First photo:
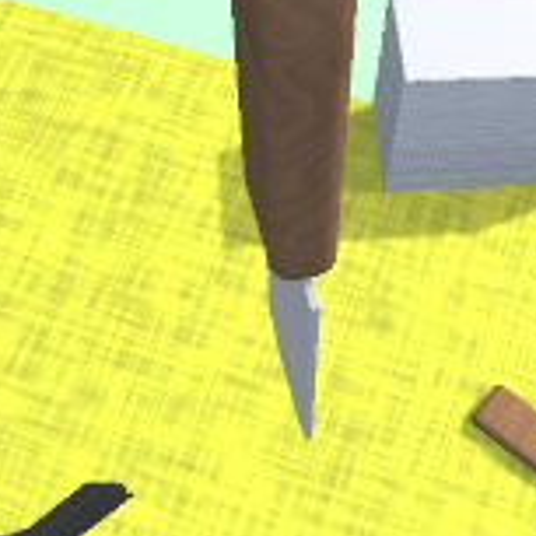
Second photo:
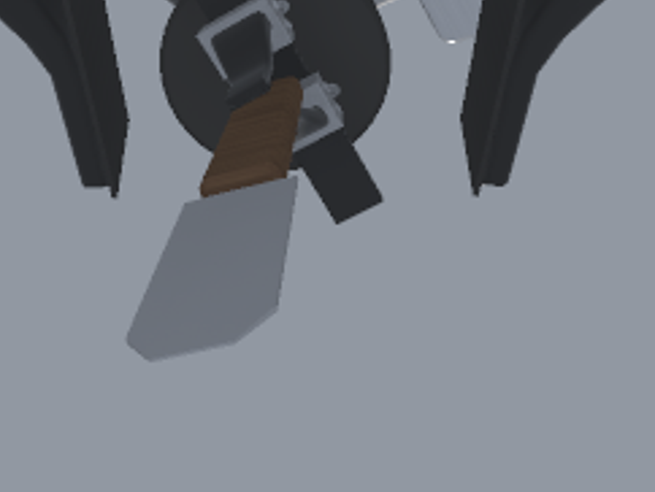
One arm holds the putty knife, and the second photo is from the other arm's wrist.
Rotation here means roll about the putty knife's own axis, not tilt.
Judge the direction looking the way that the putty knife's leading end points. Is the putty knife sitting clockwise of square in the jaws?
No
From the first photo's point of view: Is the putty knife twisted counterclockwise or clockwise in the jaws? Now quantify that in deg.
Counterclockwise, 15°
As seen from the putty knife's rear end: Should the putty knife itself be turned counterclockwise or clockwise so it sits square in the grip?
Clockwise
